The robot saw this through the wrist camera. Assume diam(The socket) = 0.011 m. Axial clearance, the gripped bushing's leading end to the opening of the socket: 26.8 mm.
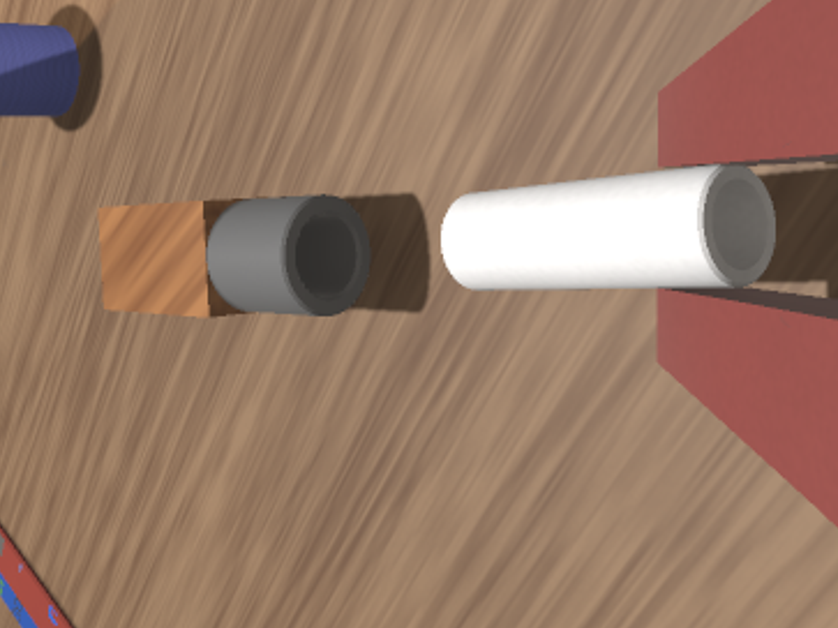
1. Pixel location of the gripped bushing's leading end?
(477, 241)
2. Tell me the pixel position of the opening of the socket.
(328, 255)
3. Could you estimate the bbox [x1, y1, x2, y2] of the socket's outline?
[297, 214, 358, 297]
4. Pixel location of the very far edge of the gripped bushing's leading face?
(512, 241)
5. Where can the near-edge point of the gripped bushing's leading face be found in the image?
(441, 241)
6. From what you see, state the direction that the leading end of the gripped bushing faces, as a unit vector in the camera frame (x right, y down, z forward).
[-0.48, 0.05, 0.88]
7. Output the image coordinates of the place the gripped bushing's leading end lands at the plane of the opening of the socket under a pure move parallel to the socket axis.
(310, 243)
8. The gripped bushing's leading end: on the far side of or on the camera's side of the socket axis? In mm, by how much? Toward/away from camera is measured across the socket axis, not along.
Camera's side, 3.3 mm
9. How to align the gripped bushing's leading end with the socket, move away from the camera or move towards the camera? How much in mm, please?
Away, 3.3 mm
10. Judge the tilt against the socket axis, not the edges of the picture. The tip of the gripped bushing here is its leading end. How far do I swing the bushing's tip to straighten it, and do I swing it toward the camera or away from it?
5.3°, toward the camera
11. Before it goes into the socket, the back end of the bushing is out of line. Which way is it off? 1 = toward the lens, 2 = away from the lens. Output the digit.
1
